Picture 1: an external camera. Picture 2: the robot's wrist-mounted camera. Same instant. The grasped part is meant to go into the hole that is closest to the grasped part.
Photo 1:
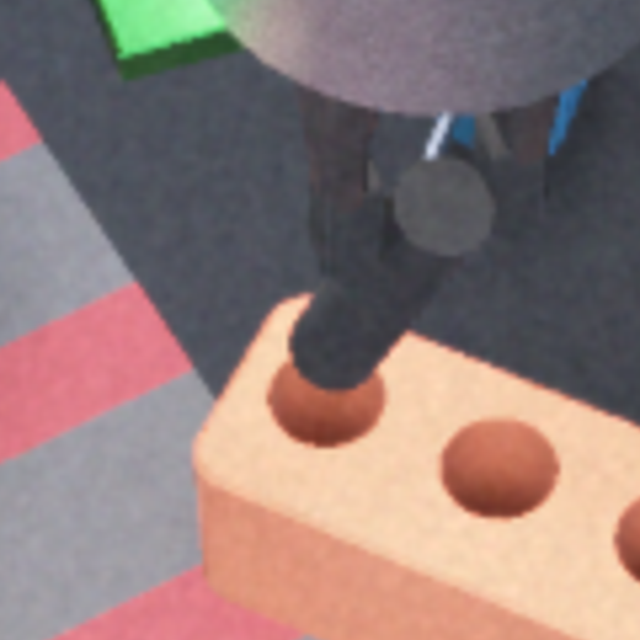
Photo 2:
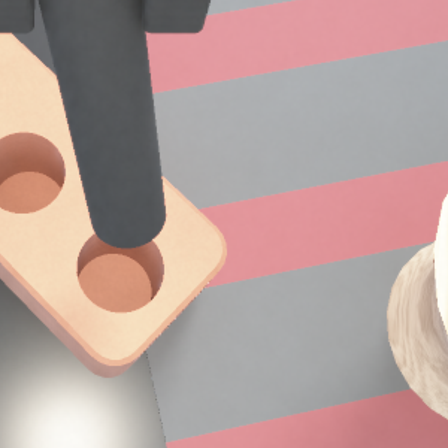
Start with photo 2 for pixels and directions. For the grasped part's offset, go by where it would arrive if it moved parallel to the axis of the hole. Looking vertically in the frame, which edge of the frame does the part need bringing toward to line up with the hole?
The bottom edge
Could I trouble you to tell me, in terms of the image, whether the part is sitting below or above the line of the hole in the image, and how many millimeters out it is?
Above, 6 mm
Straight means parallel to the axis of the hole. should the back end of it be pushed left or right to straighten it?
right
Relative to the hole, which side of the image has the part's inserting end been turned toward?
Right
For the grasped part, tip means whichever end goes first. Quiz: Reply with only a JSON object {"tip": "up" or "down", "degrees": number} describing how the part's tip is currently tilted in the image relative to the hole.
{"tip": "down", "degrees": 19}
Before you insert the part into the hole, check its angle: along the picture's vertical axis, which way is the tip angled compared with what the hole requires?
Down
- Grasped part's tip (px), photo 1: (334, 346)
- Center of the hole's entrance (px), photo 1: (326, 397)
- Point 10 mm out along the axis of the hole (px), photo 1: (325, 362)
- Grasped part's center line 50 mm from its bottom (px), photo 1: (416, 241)
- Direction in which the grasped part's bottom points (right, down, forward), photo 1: [-0.24, 0.22, 0.95]
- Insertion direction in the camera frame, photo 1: [0.01, 0.48, 0.88]
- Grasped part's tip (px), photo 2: (128, 215)
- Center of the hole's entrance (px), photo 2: (120, 268)
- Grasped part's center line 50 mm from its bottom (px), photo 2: (95, 28)
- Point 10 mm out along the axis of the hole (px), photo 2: (123, 259)
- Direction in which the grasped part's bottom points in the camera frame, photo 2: [0.12, 0.62, 0.77]
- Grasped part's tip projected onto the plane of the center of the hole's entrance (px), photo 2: (121, 241)
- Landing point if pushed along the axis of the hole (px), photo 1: (336, 427)
